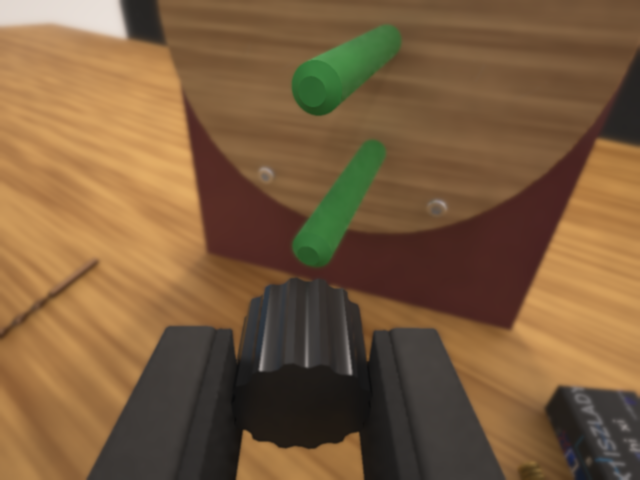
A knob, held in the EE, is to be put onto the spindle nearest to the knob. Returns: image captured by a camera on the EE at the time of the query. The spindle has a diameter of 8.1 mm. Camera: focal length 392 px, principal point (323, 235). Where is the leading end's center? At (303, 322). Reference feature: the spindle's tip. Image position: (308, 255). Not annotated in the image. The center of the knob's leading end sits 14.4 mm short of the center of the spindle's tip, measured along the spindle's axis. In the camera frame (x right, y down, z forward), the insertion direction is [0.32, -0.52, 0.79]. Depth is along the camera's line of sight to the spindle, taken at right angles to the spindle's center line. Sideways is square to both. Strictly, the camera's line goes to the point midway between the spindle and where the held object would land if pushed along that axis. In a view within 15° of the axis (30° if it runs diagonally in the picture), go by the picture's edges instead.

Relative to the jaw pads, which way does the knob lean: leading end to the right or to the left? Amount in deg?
0°
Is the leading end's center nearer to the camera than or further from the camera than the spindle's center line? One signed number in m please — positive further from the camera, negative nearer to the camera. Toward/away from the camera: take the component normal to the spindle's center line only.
0.0001
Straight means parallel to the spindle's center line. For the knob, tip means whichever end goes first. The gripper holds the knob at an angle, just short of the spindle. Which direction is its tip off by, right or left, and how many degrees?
Left, 19 degrees
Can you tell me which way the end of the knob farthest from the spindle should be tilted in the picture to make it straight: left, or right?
Left
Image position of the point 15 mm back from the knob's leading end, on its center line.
(301, 408)
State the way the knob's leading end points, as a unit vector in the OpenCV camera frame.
[-0.03, -0.55, 0.83]
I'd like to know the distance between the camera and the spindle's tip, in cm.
7.4 cm
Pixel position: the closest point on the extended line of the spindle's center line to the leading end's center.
(276, 306)
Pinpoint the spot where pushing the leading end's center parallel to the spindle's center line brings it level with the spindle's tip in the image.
(330, 269)
